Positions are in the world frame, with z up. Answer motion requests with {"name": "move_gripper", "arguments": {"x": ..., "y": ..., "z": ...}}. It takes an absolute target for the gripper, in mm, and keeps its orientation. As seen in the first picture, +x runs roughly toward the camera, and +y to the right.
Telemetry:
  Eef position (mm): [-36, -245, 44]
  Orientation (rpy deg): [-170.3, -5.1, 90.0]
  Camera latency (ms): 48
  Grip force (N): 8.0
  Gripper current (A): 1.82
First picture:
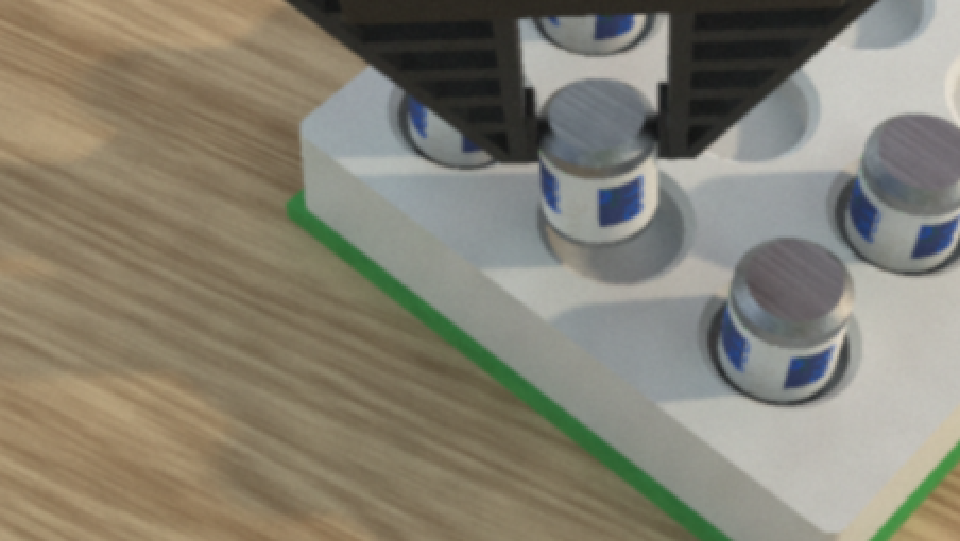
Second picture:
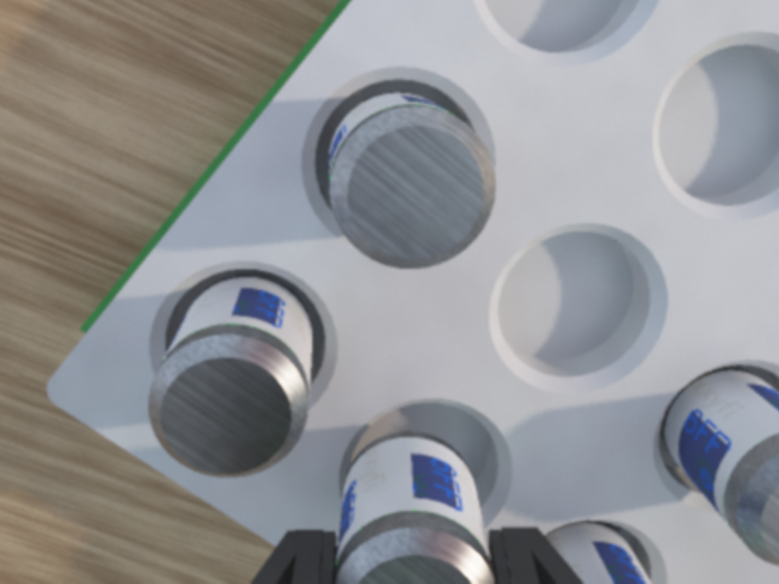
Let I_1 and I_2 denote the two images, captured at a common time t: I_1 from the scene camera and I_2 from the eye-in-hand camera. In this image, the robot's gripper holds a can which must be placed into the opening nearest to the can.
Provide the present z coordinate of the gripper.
44
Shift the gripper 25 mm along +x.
{"name": "move_gripper", "arguments": {"x": -11, "y": -245, "z": 44}}
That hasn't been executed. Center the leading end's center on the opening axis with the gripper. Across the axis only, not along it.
{"name": "move_gripper", "arguments": {"x": -35, "y": -242, "z": 44}}
